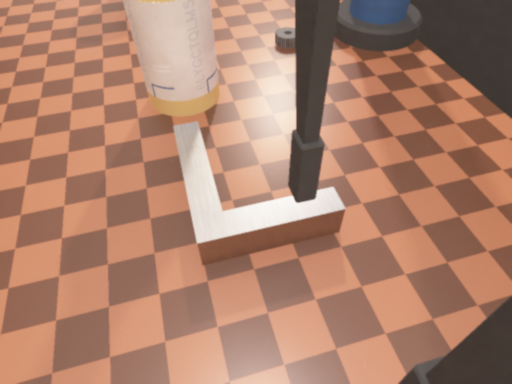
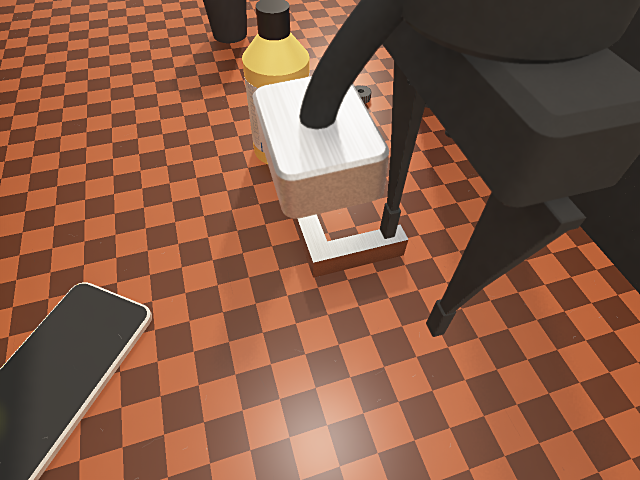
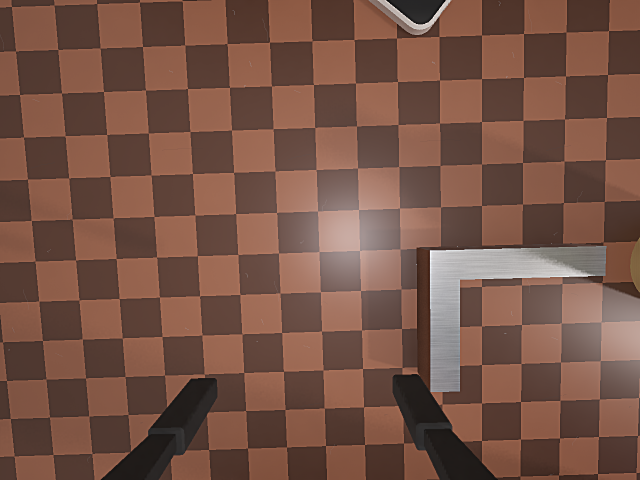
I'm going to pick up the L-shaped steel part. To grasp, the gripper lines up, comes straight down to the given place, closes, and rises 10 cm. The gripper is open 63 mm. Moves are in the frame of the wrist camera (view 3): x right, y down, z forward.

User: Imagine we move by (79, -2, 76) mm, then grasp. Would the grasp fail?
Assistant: No.

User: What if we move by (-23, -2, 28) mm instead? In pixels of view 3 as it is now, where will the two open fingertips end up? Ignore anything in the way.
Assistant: (189, 351) and (326, 348)

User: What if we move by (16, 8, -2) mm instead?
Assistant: (260, 413) and (438, 410)

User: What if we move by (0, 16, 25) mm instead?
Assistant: (237, 395) and (378, 392)

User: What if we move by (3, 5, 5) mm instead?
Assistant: (229, 395) and (396, 392)

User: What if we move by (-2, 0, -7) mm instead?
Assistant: (205, 398) and (392, 394)

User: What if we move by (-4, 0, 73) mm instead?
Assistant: (253, 326) and (356, 324)

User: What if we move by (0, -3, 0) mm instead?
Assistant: (218, 379) and (392, 376)
